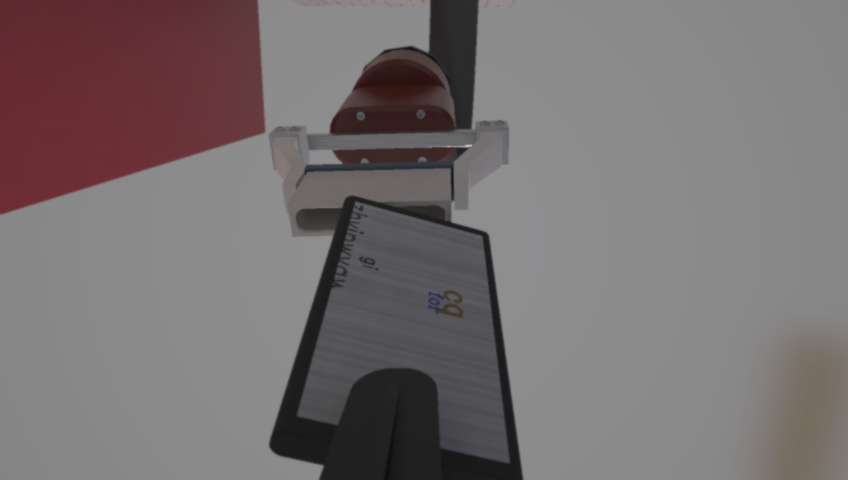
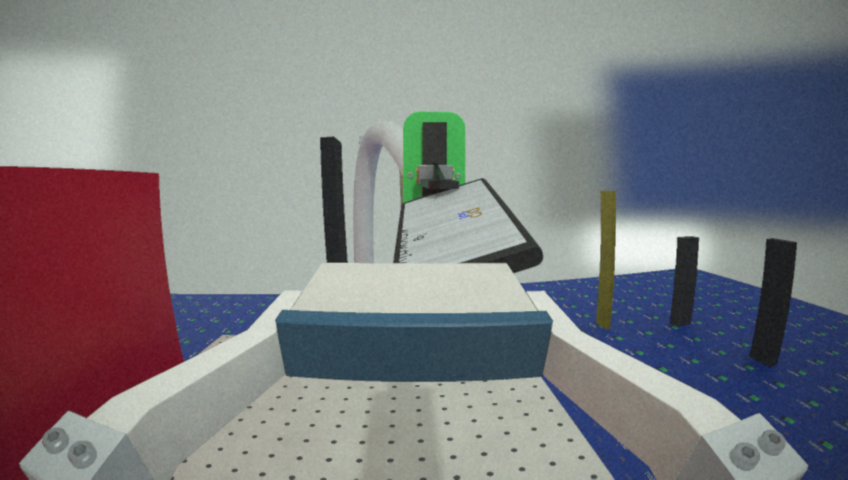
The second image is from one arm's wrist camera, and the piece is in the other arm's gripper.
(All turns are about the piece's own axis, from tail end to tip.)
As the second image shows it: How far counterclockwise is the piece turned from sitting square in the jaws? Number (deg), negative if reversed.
+19

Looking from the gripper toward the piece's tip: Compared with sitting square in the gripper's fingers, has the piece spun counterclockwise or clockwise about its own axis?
Clockwise

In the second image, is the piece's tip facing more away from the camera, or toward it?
Toward

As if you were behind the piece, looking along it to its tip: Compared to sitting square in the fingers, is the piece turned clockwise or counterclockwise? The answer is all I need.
Clockwise
